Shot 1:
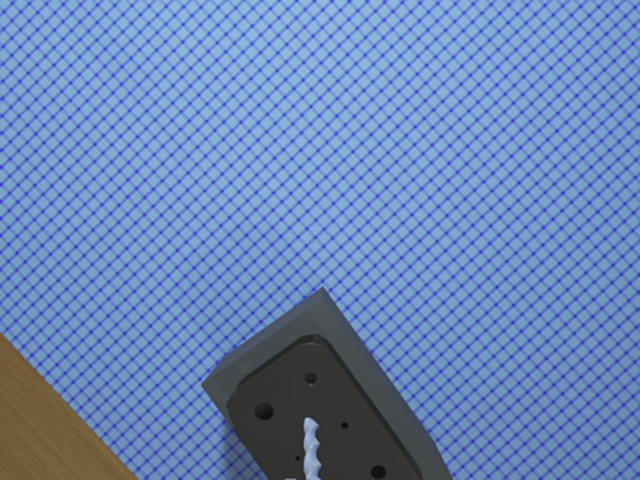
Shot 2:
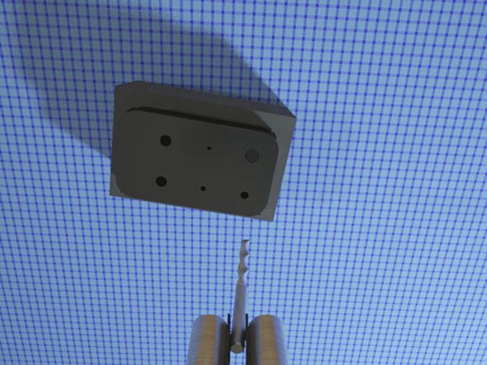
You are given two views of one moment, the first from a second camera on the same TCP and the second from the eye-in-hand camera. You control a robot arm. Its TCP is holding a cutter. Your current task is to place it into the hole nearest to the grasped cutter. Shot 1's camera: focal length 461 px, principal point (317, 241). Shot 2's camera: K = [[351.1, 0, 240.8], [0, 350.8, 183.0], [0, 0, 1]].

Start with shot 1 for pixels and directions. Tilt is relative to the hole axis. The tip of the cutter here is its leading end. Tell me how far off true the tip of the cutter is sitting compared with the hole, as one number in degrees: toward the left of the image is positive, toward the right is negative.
3.1°
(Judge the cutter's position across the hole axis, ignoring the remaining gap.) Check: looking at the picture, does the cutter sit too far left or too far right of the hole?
Too far right
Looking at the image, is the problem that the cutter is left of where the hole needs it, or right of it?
It's right of it.
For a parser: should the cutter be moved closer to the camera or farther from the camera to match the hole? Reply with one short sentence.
It should be moved farther from the camera.
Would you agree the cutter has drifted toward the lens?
Yes
